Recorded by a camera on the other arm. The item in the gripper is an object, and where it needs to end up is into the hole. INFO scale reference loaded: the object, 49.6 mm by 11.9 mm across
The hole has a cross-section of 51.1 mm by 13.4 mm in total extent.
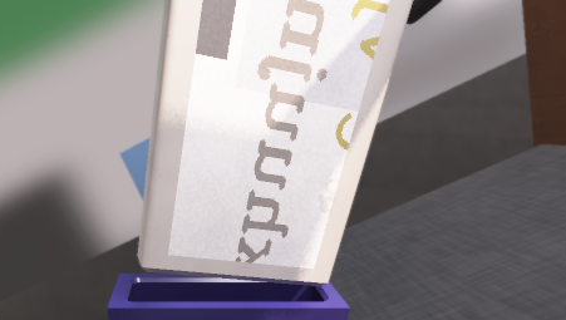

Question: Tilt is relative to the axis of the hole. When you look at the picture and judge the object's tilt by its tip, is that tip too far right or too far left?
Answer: The tip is too far left.
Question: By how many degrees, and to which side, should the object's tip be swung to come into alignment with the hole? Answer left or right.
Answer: 7.6 degrees, right
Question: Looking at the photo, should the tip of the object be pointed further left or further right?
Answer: It should be pointed further right.
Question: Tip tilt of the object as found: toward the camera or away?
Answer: As found, the tip is tilted 6.5° toward the camera.
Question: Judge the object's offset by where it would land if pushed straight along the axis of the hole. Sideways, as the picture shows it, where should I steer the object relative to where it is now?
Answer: Further left
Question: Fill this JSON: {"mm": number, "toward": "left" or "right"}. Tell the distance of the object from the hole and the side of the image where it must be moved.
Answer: {"mm": 2.0, "toward": "left"}
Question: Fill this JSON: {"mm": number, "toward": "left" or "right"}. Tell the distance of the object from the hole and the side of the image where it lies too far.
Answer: {"mm": 2.0, "toward": "right"}
